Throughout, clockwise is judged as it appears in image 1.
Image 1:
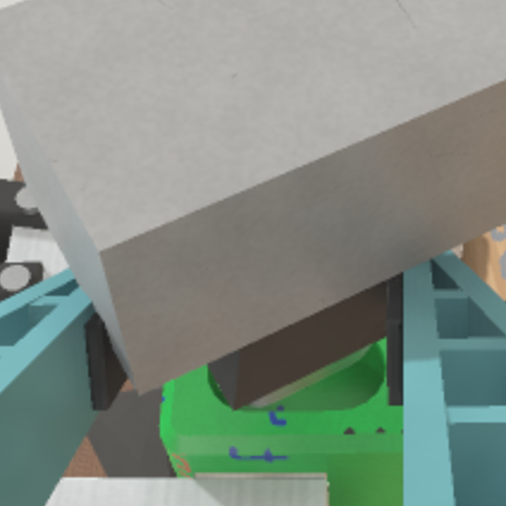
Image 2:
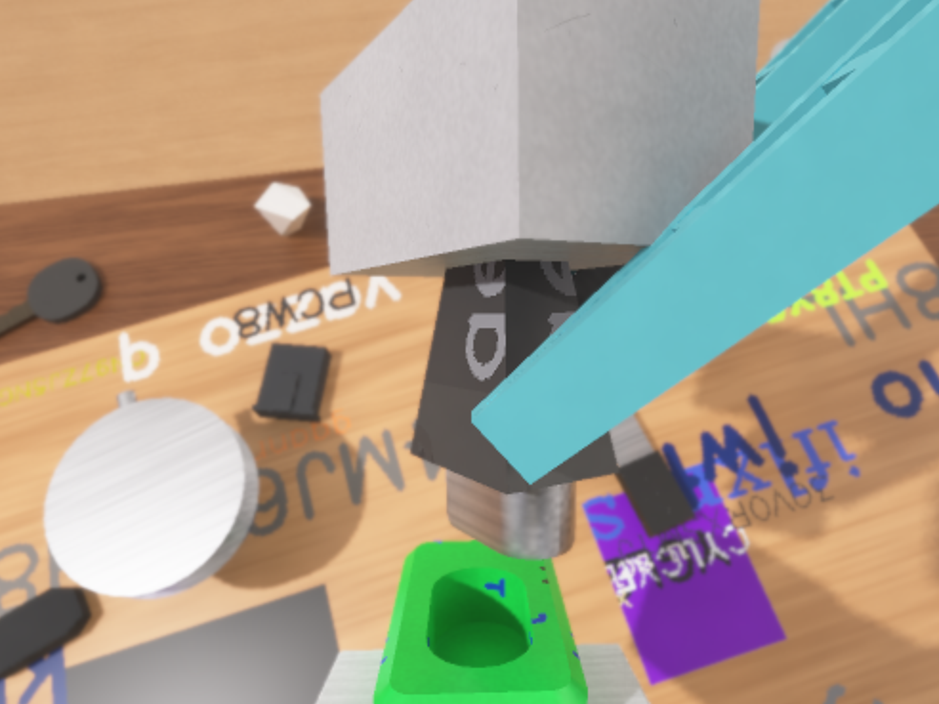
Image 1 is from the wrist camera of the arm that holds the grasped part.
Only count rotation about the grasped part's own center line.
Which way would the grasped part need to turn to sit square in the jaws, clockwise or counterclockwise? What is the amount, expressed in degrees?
30 degrees clockwise
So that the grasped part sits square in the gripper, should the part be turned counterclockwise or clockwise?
clockwise
